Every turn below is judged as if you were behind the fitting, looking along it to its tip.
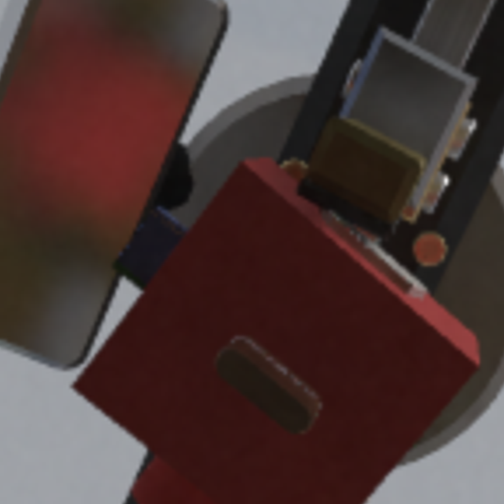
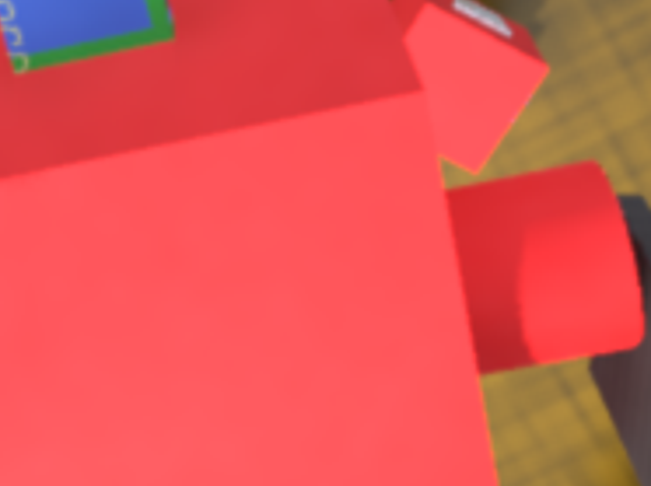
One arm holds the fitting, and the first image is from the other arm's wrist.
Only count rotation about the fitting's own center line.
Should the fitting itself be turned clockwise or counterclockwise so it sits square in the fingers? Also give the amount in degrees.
13° clockwise

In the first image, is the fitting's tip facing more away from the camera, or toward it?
Toward
